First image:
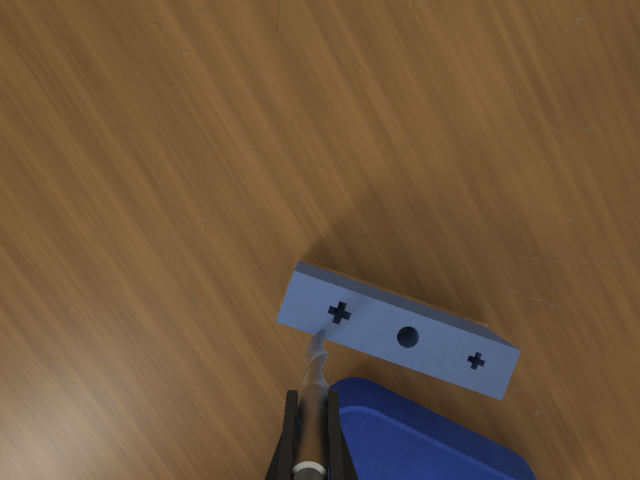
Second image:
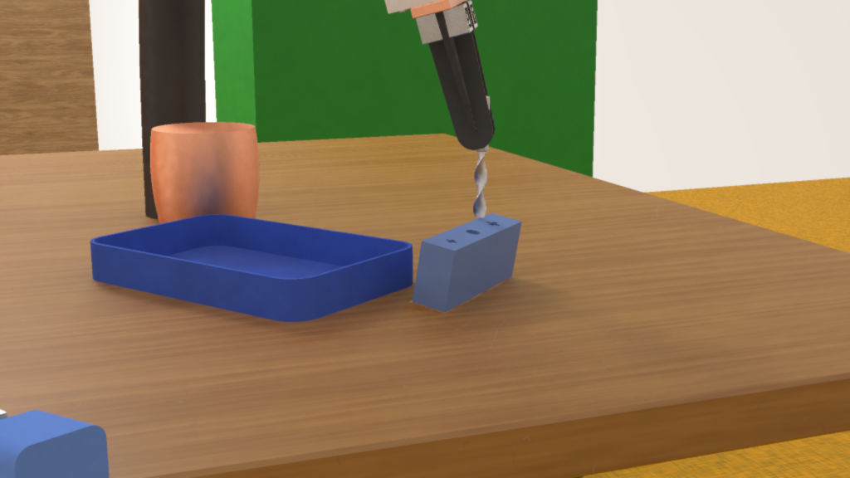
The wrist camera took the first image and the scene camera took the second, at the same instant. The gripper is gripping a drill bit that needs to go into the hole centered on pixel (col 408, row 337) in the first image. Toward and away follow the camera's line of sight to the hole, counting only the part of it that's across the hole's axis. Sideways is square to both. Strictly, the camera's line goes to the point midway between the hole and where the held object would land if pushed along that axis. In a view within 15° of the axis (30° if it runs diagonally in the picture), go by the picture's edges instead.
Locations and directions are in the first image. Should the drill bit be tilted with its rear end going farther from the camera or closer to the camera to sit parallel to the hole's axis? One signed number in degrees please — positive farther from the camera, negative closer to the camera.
-7

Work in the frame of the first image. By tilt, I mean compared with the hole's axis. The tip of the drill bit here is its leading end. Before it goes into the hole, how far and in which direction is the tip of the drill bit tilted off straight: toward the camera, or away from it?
7° toward the camera

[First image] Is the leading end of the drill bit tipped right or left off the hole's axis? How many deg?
4° right

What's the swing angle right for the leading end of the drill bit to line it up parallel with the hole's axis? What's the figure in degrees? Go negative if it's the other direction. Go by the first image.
-4

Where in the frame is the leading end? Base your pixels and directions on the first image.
(318, 337)

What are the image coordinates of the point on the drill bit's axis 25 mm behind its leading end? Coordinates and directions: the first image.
(316, 368)

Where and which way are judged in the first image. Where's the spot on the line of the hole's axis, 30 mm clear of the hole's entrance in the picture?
(427, 362)

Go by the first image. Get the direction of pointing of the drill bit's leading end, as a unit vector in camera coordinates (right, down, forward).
[0.03, -0.18, 0.98]

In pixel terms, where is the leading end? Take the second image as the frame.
(479, 216)

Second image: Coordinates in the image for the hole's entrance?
(473, 232)

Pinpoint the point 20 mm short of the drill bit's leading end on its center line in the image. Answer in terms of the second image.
(480, 185)

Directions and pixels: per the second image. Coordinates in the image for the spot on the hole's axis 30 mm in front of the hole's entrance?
(480, 184)

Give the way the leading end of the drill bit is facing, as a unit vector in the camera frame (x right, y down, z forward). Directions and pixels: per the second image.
[-0.02, 0.97, 0.24]

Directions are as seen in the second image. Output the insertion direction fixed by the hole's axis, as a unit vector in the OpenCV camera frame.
[-0.15, 0.95, 0.29]

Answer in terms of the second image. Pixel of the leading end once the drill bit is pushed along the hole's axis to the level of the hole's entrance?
(479, 217)

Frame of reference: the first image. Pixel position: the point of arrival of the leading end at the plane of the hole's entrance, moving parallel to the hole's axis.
(318, 337)
